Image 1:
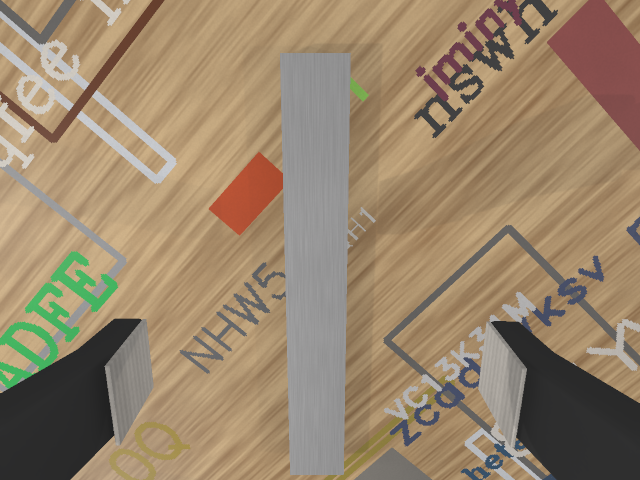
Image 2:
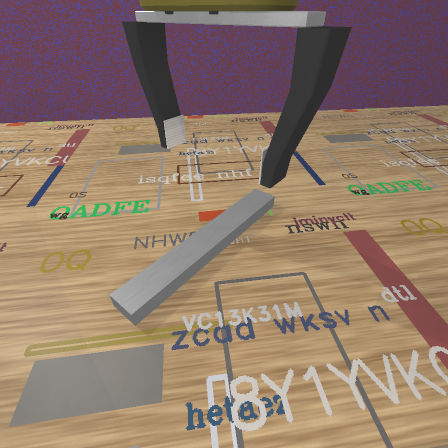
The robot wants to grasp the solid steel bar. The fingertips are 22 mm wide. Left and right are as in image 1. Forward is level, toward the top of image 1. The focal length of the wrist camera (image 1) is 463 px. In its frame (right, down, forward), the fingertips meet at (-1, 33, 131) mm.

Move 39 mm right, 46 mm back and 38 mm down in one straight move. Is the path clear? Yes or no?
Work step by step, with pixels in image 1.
Path of the gripper's tip: (316, 354) to (416, 406)
Height above the table: 87 mm to 48 mm
Nothing is in the way.
Answer: Yes

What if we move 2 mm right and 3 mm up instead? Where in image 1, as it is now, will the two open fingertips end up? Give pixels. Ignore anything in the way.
(153, 360) and (493, 362)

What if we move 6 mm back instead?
(152, 371) and (479, 374)

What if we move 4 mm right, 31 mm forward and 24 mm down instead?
(180, 226) and (479, 228)

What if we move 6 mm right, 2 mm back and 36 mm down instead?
(204, 305) and (465, 307)

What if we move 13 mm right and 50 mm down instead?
(228, 285) and (470, 287)

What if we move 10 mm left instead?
(114, 353) and (446, 355)

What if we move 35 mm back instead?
(162, 456) and (470, 457)
